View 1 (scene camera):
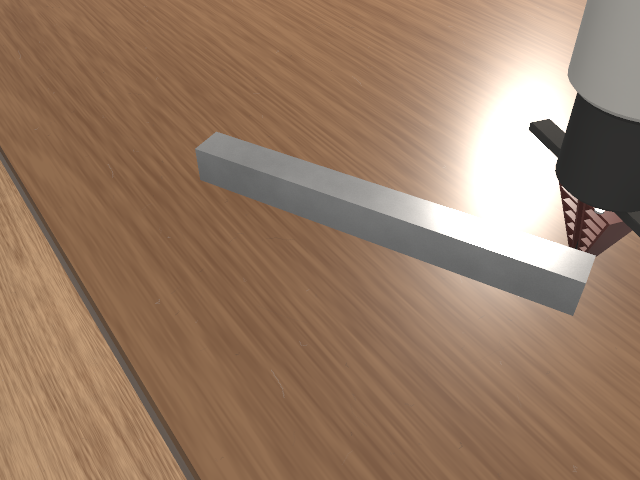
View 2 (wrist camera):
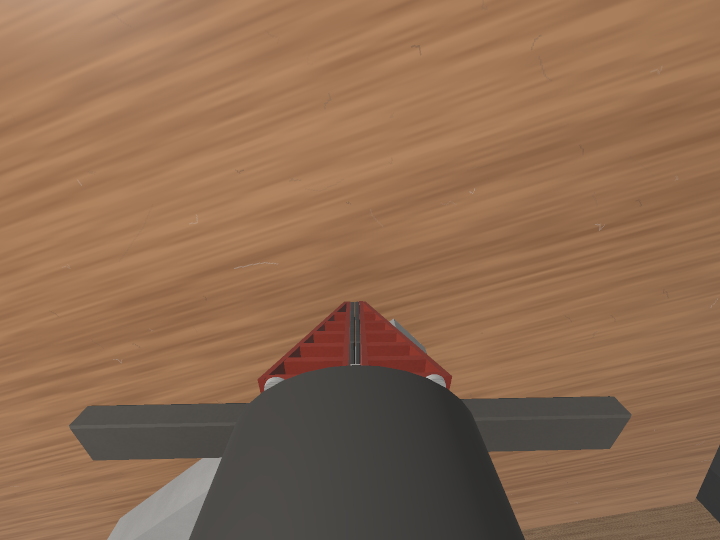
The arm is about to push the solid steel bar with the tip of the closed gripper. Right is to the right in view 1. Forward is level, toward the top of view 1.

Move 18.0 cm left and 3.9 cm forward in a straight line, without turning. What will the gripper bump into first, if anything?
The solid steel bar
